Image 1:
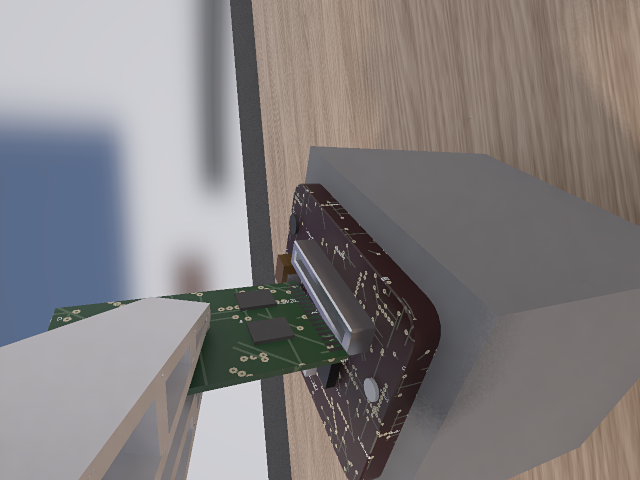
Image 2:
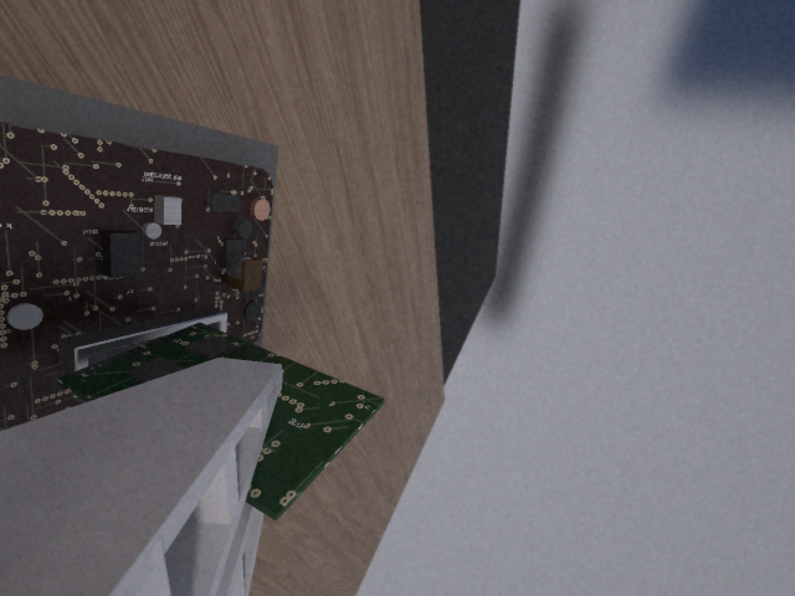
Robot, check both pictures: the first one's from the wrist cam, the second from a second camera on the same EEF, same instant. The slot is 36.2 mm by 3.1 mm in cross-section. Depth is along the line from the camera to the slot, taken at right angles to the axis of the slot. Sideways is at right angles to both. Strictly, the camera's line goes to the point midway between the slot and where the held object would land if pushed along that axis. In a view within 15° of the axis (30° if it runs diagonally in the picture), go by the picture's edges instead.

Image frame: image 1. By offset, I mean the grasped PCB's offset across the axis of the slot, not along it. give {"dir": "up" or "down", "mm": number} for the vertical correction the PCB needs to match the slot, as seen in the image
{"dir": "up", "mm": 7}
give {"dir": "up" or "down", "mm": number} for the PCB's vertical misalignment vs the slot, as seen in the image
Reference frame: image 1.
{"dir": "down", "mm": 7}
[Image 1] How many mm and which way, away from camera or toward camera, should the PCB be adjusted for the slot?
5 mm away from the camera.
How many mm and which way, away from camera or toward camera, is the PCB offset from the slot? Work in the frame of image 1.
5 mm toward the camera.
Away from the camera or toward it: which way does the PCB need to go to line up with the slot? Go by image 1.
away
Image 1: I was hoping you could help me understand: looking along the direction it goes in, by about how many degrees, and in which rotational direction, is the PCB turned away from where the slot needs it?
8° counterclockwise
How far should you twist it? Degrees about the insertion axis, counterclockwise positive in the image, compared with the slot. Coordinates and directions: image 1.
-8
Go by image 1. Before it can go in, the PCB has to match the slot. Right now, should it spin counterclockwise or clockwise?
clockwise
